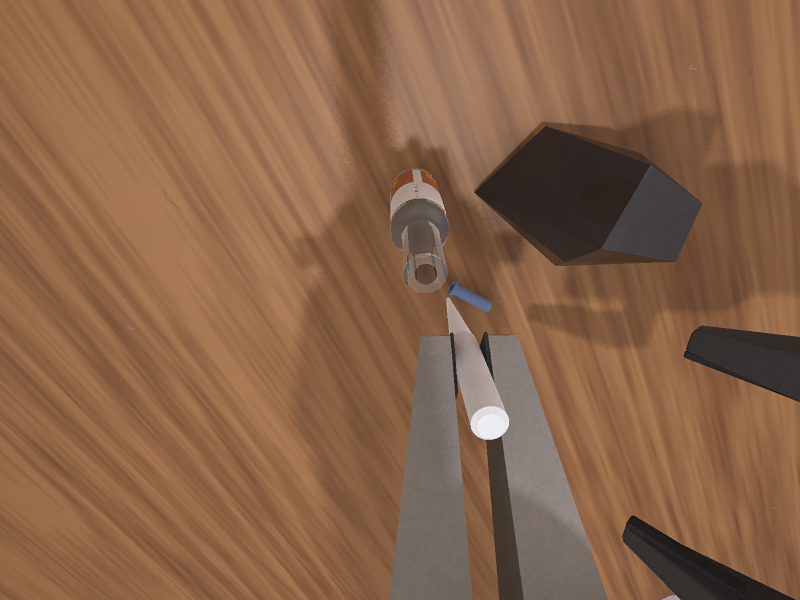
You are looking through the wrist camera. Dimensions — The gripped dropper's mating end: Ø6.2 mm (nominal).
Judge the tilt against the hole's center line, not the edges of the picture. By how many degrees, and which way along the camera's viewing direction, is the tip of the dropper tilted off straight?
8° away from the camera
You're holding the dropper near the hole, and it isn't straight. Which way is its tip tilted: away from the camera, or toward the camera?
away
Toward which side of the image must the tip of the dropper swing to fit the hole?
Right
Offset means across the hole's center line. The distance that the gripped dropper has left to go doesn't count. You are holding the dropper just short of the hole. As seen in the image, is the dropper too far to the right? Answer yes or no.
Yes
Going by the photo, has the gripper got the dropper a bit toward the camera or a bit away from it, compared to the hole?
A bit away from the camera, 5.8 mm.
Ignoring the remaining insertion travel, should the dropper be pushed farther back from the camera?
No.
